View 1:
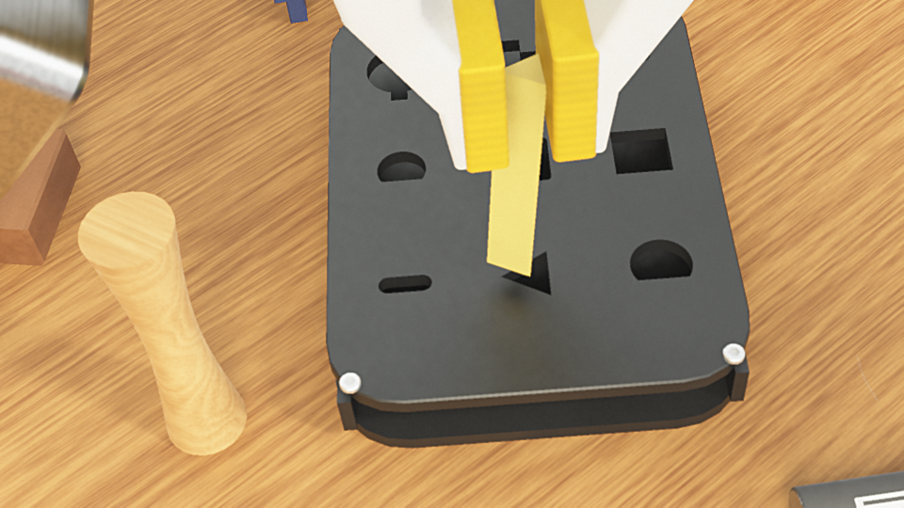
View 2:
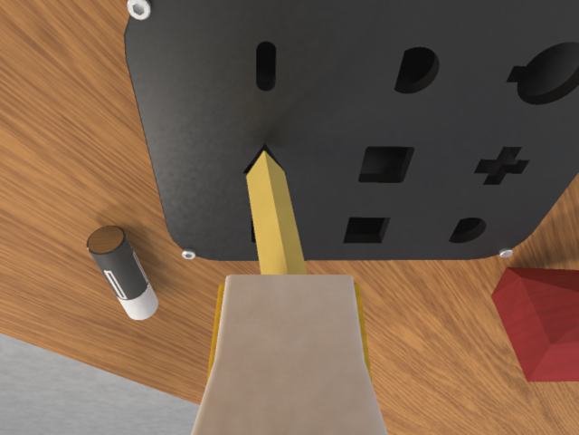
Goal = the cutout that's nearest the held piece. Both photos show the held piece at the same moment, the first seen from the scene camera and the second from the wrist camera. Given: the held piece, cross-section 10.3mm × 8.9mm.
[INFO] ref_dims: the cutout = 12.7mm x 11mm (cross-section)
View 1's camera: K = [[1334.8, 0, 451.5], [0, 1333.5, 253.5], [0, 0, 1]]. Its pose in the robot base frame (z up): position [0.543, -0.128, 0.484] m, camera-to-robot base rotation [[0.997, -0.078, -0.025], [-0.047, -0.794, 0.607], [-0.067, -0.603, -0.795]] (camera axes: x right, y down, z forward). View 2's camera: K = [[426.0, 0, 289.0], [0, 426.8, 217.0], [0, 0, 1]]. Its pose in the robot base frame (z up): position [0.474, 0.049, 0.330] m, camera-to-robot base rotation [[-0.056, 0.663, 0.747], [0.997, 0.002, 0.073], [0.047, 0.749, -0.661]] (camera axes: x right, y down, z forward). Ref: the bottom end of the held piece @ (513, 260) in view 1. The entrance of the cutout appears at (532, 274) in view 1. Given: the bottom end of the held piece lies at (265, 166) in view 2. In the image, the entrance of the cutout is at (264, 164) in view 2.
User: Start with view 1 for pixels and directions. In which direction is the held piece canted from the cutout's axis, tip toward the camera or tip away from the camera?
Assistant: toward

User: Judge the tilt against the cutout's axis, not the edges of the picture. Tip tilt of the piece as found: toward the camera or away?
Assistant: As found, the tip is tilted 8° toward the camera.

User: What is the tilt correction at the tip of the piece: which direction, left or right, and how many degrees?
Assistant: Right, 5°

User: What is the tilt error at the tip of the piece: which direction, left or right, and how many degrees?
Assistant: Left, 5°

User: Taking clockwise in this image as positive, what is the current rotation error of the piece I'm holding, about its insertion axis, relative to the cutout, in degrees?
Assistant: -3°
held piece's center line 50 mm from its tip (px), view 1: (526, 81)
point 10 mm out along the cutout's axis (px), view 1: (532, 247)
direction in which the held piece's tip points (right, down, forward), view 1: [-0.02, 0.71, 0.71]
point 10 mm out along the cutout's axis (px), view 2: (264, 189)
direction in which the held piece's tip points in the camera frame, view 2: [-0.17, -0.80, 0.57]
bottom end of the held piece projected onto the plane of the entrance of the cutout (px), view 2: (264, 152)
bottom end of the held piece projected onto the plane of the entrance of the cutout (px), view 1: (514, 275)

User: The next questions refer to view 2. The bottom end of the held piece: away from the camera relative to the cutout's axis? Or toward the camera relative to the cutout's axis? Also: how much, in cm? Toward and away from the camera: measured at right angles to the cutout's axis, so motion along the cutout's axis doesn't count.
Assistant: toward, 0.42 cm
